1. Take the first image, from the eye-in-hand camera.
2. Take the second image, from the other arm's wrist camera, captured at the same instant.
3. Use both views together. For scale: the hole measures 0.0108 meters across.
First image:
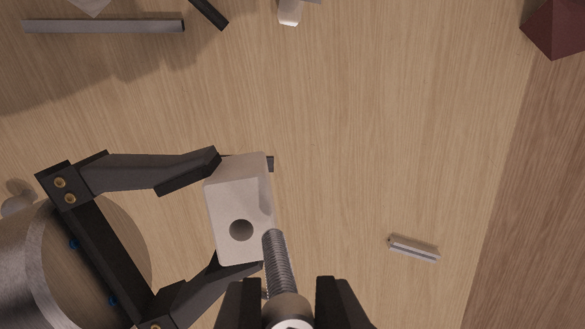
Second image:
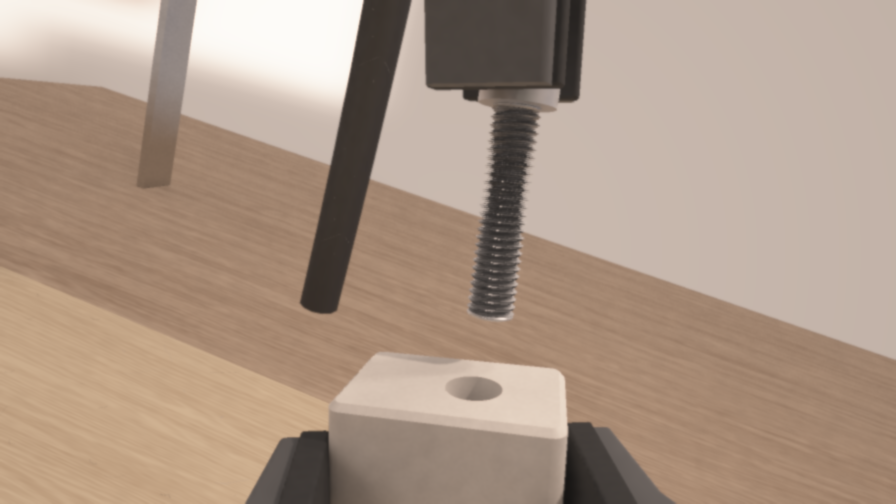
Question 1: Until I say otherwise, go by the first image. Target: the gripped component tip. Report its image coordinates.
(273, 238)
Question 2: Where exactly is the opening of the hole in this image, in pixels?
(241, 230)
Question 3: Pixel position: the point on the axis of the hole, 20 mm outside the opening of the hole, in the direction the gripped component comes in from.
(238, 253)
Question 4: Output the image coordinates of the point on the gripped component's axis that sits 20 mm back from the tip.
(278, 267)
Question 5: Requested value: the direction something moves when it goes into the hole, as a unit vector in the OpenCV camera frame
[-0.08, -0.27, 0.96]
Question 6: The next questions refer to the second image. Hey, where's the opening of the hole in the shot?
(473, 388)
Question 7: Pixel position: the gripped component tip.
(489, 315)
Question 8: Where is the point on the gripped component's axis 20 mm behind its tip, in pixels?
(502, 219)
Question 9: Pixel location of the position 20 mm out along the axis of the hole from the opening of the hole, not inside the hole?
(477, 283)
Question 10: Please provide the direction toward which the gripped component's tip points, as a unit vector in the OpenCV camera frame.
[-0.12, 0.98, 0.14]
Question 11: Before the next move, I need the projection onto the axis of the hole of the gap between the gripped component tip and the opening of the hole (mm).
10.1
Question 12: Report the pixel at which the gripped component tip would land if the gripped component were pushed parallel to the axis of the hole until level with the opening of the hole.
(487, 361)
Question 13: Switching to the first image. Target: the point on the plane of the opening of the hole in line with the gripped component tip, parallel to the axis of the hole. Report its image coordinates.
(272, 227)
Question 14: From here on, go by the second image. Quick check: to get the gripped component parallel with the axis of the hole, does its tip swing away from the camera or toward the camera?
Away
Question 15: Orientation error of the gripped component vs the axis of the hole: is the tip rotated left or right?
Left
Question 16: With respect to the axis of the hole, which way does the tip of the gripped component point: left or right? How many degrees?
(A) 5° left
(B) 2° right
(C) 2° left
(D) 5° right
A
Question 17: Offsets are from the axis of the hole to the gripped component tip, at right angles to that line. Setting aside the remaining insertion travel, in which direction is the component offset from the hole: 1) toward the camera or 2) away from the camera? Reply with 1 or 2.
2
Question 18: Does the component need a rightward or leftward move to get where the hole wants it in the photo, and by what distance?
Leftward, 2.5 mm
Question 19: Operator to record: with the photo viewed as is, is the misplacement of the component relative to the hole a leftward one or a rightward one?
Rightward
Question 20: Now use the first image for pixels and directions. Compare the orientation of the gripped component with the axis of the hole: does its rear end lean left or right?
Right
